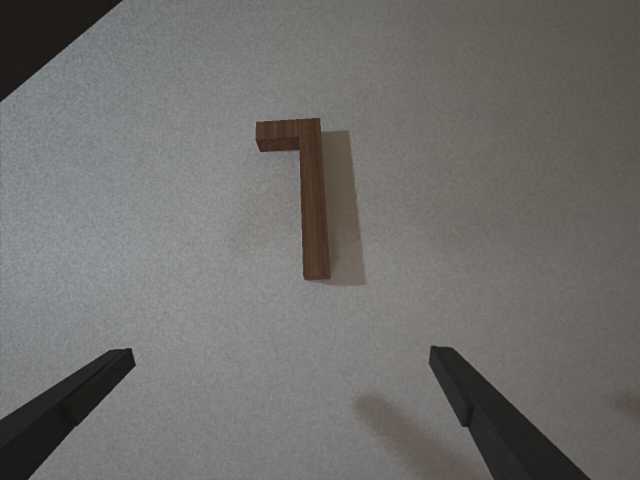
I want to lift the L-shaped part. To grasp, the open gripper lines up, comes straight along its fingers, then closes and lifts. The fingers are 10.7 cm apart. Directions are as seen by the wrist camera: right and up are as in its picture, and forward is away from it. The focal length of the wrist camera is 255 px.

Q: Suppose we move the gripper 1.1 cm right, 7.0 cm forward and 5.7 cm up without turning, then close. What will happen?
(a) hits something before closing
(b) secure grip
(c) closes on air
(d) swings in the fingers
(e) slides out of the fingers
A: b

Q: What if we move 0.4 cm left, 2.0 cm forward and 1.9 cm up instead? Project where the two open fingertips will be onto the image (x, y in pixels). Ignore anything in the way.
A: [158, 293] and [399, 290]

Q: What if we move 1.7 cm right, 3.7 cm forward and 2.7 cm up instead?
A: [221, 270] and [432, 267]
